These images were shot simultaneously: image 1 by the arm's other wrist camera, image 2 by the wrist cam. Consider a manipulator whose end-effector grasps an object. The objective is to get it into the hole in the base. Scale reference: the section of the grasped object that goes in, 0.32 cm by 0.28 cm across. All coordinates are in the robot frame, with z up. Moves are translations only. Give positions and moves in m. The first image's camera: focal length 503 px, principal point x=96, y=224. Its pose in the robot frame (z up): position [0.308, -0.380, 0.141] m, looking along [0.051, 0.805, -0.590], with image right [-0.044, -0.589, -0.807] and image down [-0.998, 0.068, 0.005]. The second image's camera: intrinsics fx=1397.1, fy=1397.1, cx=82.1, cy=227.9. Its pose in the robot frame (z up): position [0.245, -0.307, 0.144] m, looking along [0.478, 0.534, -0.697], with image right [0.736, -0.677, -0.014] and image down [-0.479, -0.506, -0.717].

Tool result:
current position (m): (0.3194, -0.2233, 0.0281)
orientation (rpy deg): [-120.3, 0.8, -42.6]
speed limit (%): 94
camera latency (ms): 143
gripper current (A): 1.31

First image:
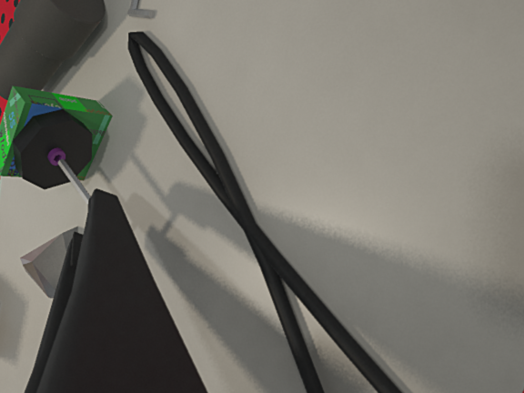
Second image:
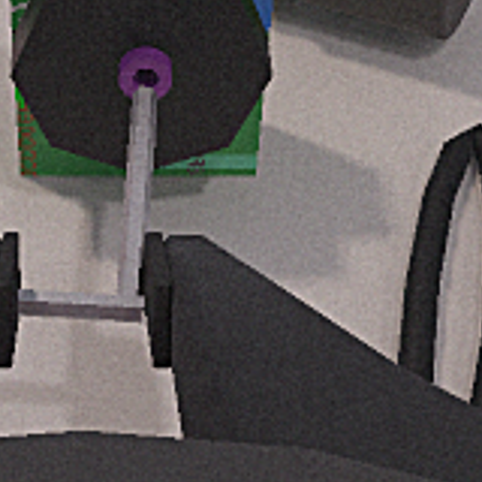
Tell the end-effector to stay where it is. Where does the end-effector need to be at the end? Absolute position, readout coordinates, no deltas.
(0.3194, -0.2233, 0.0281)

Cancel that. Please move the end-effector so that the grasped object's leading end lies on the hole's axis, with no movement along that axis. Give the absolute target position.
(0.3194, -0.2233, 0.0286)
